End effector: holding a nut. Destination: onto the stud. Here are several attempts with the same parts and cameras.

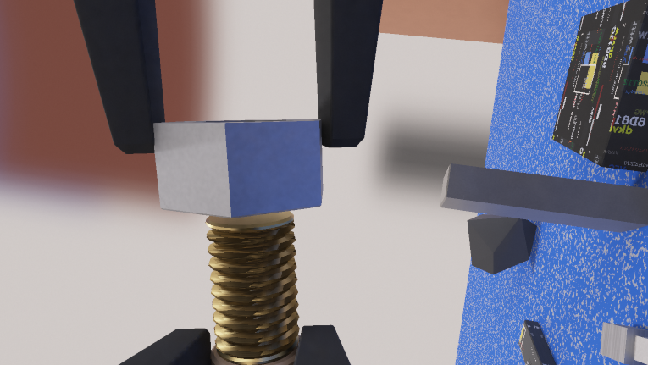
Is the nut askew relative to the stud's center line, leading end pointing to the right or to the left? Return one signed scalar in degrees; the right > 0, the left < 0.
0

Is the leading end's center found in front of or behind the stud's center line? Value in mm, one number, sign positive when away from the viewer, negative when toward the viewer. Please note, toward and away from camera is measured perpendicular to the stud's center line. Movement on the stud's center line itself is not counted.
0
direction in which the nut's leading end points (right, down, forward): [0.01, 0.98, 0.22]

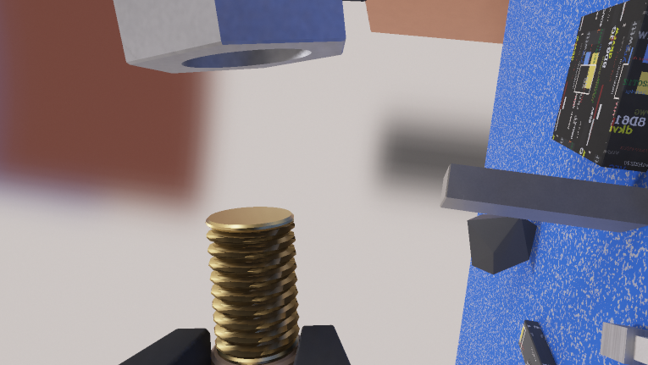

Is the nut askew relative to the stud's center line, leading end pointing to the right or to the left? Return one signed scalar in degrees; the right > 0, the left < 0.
5

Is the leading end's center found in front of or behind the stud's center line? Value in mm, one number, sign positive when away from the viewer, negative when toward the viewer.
-16
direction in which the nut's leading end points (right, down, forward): [0.11, 0.97, 0.24]

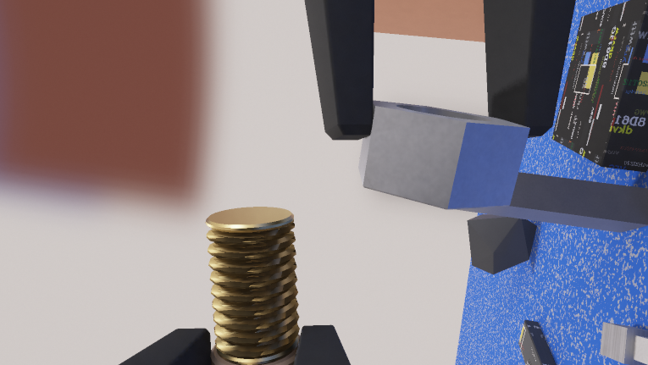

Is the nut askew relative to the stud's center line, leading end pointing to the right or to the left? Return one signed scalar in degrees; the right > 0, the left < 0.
-9

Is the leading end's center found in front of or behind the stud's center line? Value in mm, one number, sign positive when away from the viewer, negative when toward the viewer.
5
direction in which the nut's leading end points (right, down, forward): [-0.14, 0.94, 0.30]

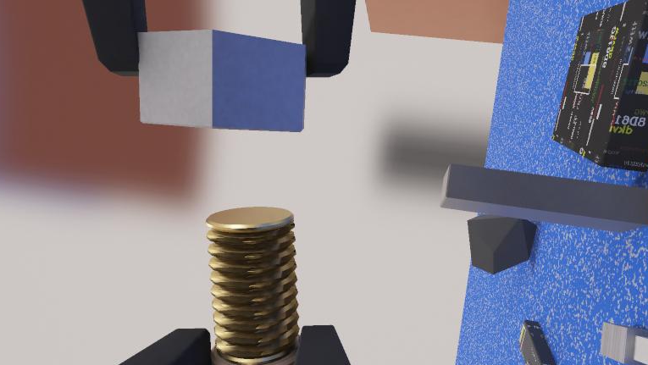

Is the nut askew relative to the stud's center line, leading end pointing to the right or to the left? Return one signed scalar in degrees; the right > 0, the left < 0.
-4

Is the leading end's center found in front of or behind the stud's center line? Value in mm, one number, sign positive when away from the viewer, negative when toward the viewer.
4
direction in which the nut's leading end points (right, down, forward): [-0.06, 0.98, 0.20]

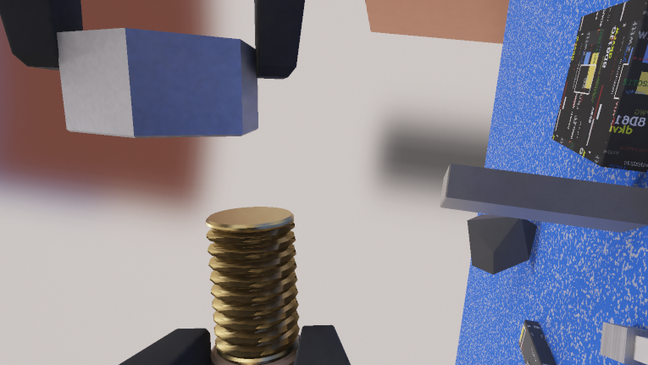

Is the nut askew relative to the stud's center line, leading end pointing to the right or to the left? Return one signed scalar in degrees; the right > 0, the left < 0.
-2
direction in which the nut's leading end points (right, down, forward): [-0.03, 0.97, 0.25]
